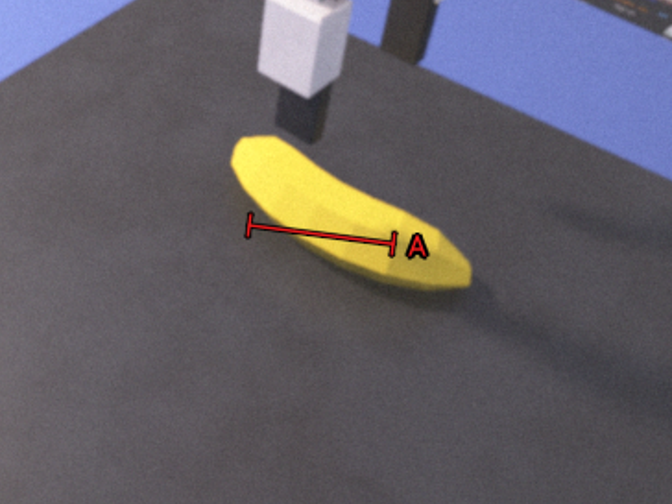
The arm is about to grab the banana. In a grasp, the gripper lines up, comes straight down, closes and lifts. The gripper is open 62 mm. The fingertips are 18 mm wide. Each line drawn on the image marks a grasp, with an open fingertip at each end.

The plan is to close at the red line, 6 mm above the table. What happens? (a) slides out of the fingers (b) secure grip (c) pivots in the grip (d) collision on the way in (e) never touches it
d
